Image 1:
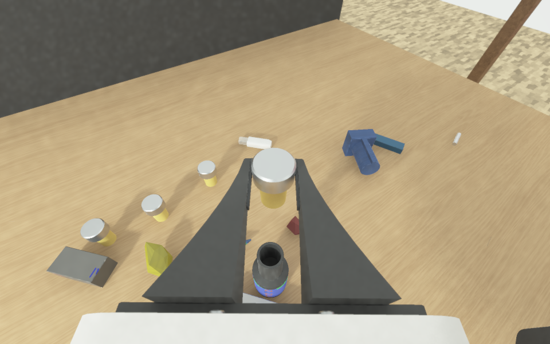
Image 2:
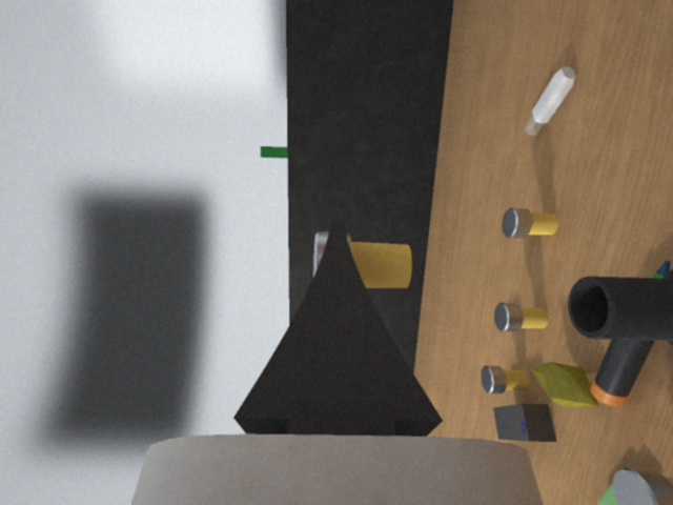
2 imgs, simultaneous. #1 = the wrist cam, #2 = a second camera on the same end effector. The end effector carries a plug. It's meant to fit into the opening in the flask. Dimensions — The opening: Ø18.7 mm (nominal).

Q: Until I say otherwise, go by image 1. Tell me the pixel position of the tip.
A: [273, 197]

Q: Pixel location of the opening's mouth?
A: [270, 254]

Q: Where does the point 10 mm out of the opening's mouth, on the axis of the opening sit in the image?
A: [270, 250]

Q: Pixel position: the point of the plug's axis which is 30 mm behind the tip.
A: [273, 169]

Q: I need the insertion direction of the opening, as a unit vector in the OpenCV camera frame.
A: [-0.01, 0.62, 0.79]

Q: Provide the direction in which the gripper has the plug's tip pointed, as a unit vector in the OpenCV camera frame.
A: [-0.01, 0.62, 0.79]

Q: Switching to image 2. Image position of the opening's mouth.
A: [588, 307]

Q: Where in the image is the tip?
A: [406, 266]

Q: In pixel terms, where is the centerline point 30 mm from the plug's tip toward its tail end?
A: [330, 264]

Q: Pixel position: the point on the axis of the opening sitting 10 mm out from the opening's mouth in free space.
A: [561, 306]

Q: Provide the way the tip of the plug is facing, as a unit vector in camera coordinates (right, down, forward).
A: [1.00, 0.03, 0.02]

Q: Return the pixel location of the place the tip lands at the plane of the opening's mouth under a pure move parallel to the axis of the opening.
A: [574, 270]

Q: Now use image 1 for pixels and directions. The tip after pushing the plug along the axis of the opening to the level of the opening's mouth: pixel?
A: [272, 237]

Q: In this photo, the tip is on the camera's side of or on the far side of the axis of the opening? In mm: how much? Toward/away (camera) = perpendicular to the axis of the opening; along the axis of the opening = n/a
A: far side, 16 mm

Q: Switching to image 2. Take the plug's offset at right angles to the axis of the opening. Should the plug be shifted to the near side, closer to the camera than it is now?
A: Yes

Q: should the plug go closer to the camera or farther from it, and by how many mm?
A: closer to the camera, 7 mm
